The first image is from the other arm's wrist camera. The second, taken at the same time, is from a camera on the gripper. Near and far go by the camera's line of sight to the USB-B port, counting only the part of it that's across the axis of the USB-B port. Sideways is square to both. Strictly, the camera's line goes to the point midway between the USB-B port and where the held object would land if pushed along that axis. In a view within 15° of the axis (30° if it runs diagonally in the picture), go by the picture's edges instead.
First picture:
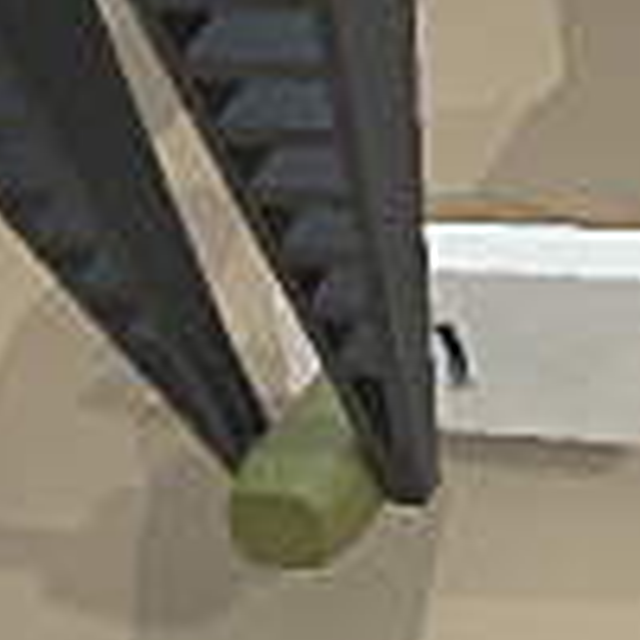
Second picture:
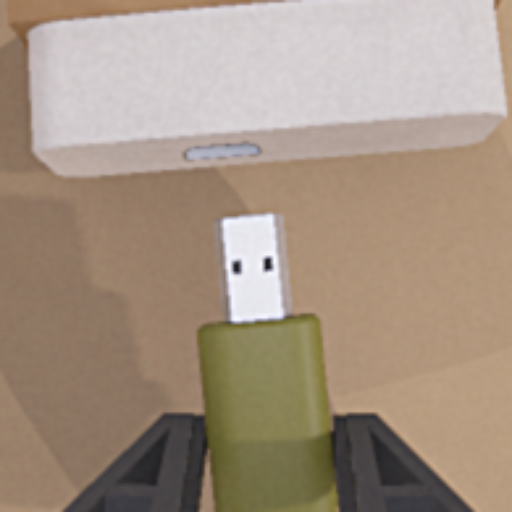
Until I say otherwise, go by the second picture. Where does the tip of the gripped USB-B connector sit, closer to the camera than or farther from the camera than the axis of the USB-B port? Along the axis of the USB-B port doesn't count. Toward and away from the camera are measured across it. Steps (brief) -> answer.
The second picture: tip at (248, 217), USB-B port at (221, 151)
The first picture: tip at (417, 352), USB-B port at (431, 354)
Let g be the gap along the axis, d the offset away from the second picture's camera, and s the offset to the right in the second picture
s ≈ 2.5 mm
In the second picture it looks 7.9 mm out along the axis: 0.98 g + 0.18 d = 7.9
In the first picture it looks -1.4 mm across the axis (right is positive): 0.71 d + 0.7 s = -1.4
Solving: g = 8.9 mm, d = -4.4 mm
Final answer: closer

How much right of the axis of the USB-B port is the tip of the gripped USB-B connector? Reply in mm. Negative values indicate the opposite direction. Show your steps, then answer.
Tip at (248, 217), USB-B port at (221, 151)
Gap along the axis ≈ 8.8 mm
Pushed straight in, it lands at (242, 143)
Its miss has a component of 21.1 px right
Scale that way ≈ 8.44 px/mm
Offset = 21.1 / 8.44 = 2.5 mm
Final answer: +2.5

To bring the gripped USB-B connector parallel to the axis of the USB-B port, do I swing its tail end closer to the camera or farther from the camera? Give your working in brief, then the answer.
If it were straight, the gripped USB-B connector would be seen about 83° from end-on
It's seen about 88° from end-on
Its tail end leans 88 - 83 = 5° farther from the camera, so its tip points closer to the camera
Final answer: closer
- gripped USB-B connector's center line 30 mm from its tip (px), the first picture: (314, 483)
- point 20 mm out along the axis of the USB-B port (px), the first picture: (363, 423)
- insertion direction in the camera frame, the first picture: [0.35, -0.48, 0.81]
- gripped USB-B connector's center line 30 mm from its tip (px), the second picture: (273, 472)
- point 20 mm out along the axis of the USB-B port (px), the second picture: (234, 316)
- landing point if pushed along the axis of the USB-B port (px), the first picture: (446, 323)

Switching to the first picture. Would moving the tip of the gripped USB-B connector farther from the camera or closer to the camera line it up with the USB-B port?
farther

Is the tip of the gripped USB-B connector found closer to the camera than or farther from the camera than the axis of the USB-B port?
closer
